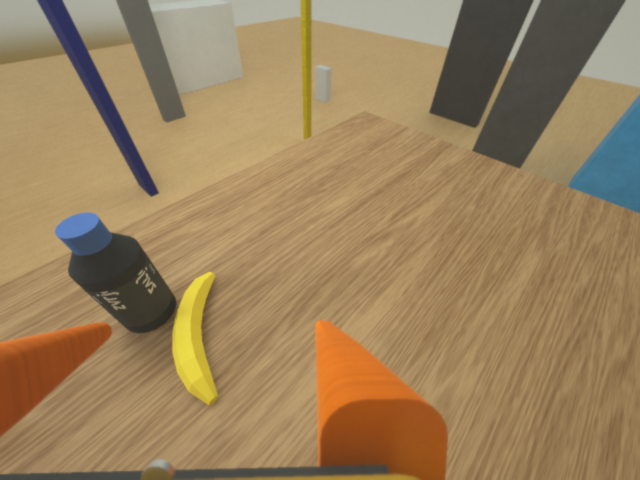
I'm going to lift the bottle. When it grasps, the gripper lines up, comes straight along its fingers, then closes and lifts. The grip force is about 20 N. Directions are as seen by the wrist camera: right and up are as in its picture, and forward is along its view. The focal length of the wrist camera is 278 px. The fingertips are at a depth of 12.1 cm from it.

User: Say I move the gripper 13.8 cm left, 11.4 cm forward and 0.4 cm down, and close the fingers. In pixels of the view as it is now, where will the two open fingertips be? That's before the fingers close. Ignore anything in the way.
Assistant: (49, 290) and (155, 290)

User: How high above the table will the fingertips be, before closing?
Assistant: 7.1 cm

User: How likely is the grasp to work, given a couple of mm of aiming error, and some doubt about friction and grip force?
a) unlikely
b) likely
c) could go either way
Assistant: a
